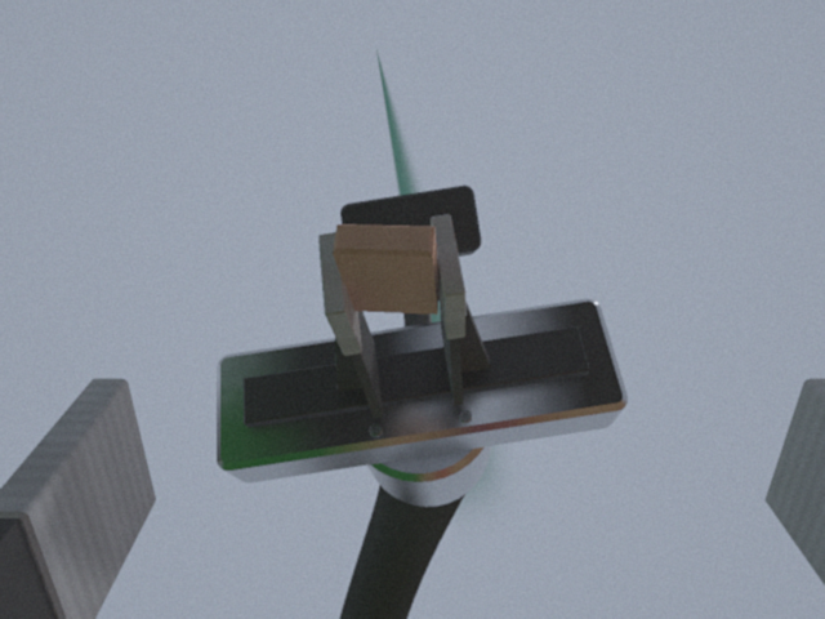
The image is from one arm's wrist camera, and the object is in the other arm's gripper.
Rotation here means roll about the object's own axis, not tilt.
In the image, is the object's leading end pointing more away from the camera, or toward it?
Toward

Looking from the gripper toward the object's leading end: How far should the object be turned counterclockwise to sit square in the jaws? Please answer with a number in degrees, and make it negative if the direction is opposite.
-12.2
